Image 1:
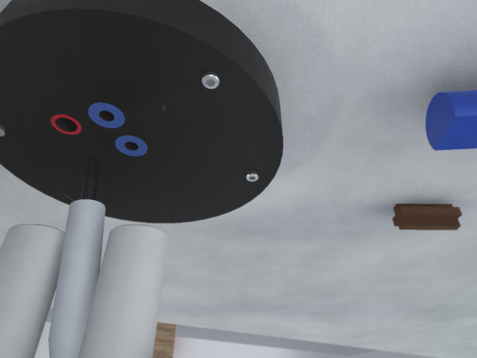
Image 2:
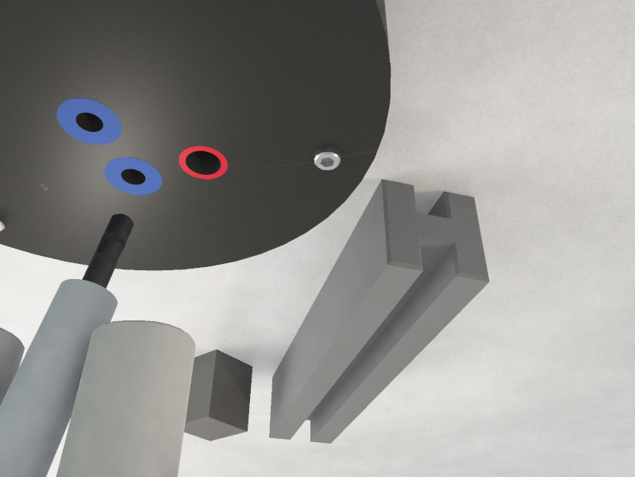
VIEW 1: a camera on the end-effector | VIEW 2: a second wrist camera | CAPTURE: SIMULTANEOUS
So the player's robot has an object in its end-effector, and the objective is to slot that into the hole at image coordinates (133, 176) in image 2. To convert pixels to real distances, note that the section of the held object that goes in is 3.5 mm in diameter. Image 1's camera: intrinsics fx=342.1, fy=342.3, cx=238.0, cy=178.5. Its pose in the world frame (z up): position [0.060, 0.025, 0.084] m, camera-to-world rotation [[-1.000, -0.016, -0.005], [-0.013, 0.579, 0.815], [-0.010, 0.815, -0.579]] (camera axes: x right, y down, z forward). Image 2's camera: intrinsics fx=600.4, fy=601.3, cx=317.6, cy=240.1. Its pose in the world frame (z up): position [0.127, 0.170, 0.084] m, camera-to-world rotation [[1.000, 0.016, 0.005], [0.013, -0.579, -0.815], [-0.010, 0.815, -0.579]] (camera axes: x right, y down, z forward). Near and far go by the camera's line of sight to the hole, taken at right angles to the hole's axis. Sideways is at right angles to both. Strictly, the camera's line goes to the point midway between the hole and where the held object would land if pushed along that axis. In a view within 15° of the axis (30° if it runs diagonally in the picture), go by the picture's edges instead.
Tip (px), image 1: (93, 161)
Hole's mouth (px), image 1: (106, 115)
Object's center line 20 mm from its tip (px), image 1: (85, 230)
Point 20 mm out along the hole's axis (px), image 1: (87, 174)
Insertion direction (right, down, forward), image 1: [0.01, -0.82, 0.58]
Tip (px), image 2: (123, 218)
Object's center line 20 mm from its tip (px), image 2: (71, 333)
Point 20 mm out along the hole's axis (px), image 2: (108, 275)
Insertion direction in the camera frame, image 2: [0.01, -0.82, 0.58]
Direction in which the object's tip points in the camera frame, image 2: [0.15, -0.78, 0.60]
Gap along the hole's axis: 12.5 mm
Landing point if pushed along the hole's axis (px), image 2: (138, 159)
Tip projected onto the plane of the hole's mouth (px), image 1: (104, 127)

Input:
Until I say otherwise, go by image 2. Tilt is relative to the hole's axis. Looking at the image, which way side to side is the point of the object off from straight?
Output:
Right

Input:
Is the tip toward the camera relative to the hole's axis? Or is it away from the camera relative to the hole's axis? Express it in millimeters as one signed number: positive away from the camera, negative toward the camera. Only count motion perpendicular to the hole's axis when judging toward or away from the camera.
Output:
-4.8

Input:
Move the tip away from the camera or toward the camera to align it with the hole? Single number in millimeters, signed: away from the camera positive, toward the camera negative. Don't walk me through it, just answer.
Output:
4.8
